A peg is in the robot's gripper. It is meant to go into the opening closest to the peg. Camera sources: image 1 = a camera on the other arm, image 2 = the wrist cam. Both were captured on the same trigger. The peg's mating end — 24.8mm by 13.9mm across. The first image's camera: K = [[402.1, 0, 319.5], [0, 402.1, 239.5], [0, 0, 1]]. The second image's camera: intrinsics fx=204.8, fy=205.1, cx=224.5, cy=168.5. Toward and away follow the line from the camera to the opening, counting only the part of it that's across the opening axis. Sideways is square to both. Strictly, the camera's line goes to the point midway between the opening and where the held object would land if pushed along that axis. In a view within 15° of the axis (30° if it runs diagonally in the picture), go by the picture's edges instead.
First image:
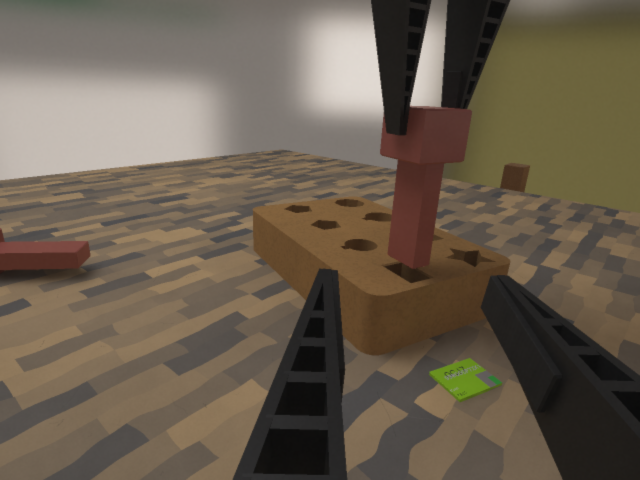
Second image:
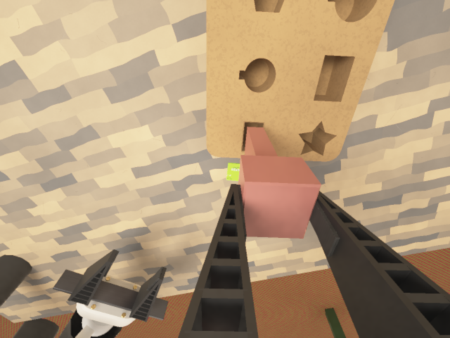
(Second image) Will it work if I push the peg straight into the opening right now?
Yes. It's lined up and straight, so guide it straight in.
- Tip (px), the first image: x=407, y=260
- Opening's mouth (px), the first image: x=406, y=271
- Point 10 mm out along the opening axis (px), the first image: x=408, y=257
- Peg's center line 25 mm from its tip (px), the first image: x=412, y=224
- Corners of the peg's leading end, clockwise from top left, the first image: x=388, y=255, x=403, y=252, x=427, y=265, x=412, y=269
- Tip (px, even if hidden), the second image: x=253, y=140
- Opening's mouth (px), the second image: x=252, y=137
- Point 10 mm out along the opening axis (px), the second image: x=253, y=141
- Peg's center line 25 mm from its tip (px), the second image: x=257, y=152
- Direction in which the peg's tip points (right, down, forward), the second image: [0.00, -0.50, 0.87]
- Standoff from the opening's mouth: 7.6 mm
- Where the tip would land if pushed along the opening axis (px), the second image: x=252, y=137
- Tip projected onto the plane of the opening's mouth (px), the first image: x=406, y=270
